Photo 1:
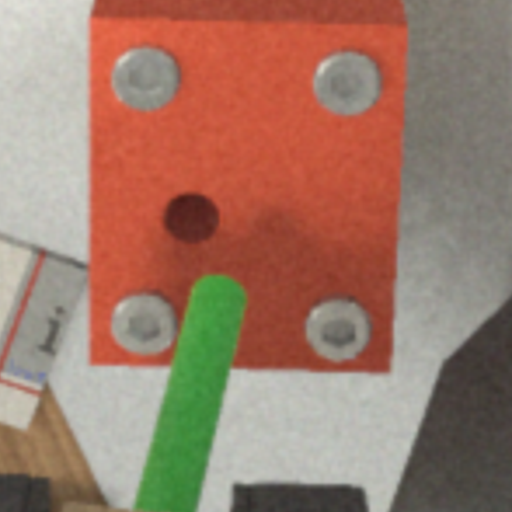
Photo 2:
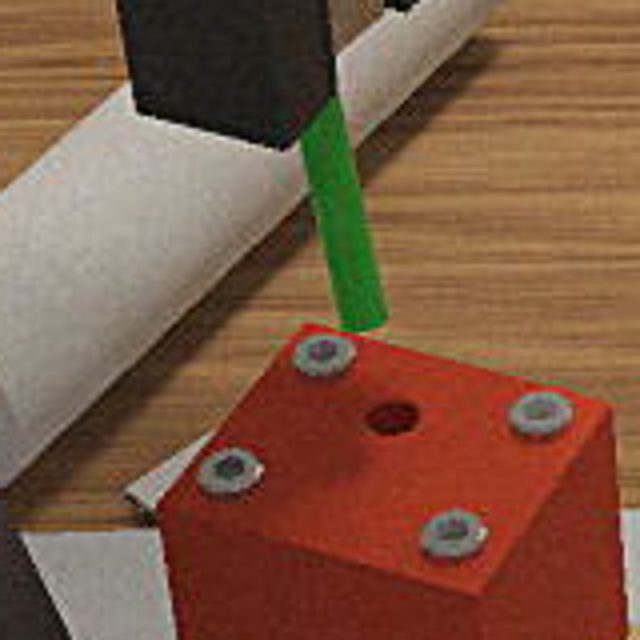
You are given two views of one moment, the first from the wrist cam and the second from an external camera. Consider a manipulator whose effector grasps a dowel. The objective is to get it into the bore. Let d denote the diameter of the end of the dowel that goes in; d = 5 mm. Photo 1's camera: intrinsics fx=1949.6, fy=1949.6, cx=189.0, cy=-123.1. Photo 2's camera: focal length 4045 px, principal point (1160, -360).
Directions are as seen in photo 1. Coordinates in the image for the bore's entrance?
(191, 219)
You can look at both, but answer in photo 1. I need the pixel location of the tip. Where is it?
(219, 297)
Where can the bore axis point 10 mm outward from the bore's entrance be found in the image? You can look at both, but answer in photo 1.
(188, 267)
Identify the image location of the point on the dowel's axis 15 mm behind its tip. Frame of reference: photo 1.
(189, 413)
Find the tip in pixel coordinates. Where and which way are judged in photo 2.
(365, 320)
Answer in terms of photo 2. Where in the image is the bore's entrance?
(393, 416)
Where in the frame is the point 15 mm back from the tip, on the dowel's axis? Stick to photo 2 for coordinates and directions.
(335, 190)
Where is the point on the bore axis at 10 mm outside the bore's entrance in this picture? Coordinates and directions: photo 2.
(384, 343)
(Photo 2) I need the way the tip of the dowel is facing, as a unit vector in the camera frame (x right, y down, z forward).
[0.13, 0.93, 0.33]
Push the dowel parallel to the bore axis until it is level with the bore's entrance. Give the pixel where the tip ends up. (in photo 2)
(378, 434)
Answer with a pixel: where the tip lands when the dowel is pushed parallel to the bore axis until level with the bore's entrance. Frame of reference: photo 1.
(222, 221)
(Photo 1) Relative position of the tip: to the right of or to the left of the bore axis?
Right
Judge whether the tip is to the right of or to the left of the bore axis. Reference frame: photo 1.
Right
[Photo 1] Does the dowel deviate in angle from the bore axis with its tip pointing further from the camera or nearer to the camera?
Nearer
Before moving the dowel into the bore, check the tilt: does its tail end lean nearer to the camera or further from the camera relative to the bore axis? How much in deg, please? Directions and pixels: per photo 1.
Further, 12 deg
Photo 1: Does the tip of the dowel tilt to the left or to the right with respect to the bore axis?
Right
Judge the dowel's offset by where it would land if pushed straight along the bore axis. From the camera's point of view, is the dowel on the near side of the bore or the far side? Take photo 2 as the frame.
The near side.
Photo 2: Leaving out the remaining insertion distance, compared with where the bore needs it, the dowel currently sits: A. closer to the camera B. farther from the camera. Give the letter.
A
